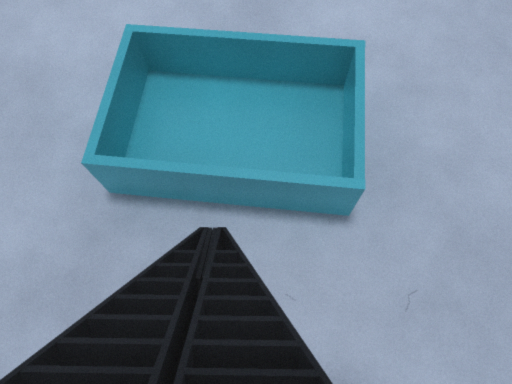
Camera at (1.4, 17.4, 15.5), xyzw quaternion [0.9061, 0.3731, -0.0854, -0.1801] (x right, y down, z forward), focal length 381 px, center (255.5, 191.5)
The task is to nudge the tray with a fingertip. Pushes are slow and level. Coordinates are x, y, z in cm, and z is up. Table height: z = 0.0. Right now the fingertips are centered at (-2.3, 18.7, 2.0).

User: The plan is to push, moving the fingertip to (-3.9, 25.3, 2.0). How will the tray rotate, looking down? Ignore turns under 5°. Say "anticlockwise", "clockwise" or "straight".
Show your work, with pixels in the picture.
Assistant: The push goes from (214, 246) to (305, 111).
In the picture, it goes mostly up.
The center of mass is at (235, 123). Projected to the push's height, it's at (234, 109).
The push's line passes right of the center of mass.
Pushing up, right of the center of mass, turns it counterclockwise.
Answer: anticlockwise
